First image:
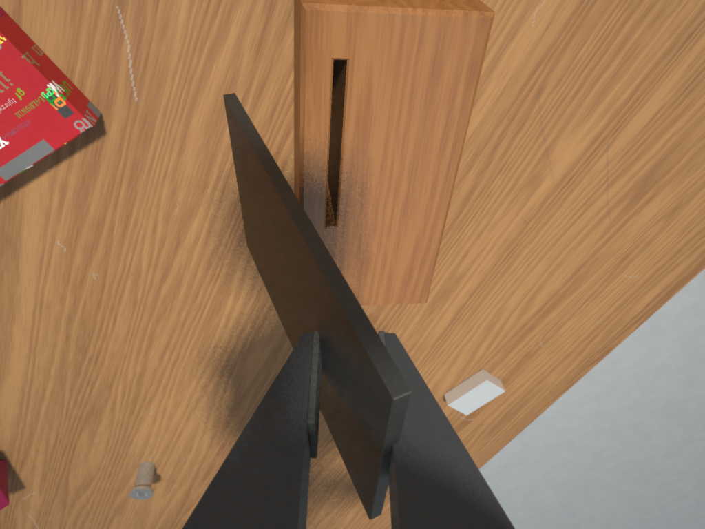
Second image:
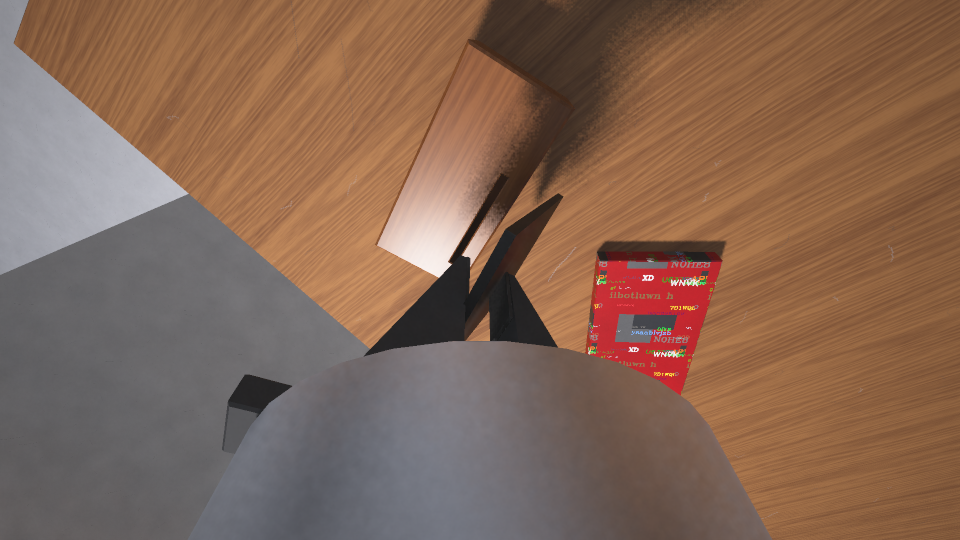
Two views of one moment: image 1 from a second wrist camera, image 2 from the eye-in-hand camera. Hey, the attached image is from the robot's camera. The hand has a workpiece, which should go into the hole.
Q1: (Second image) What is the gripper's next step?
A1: Swing the workpiece's tail end 14 deg right and 12 deg away from the camera, pivoting on its tip. Turn it 4 deg clockwise, as seen from its tail end. Move the workpiece 29 mm left and 6 mm toward the camera. Then guide it straight in.
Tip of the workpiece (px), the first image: (241, 178)
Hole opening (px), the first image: (335, 153)
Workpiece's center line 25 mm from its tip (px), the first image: (267, 231)
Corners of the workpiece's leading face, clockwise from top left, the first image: (222, 94), (234, 92), (255, 243), (246, 245)
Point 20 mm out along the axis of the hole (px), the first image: (342, 188)
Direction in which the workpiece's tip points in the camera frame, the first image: [-0.42, -0.67, 0.61]
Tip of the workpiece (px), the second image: (531, 243)
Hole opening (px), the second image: (476, 223)
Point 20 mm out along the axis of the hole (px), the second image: (471, 240)
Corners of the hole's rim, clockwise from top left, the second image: (501, 174), (508, 178), (455, 265), (449, 261)
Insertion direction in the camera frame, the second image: [0.11, -0.51, 0.85]
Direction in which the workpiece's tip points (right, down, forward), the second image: [0.32, -0.28, 0.90]
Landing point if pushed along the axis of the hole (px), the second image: (531, 239)
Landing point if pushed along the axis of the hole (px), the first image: (241, 172)
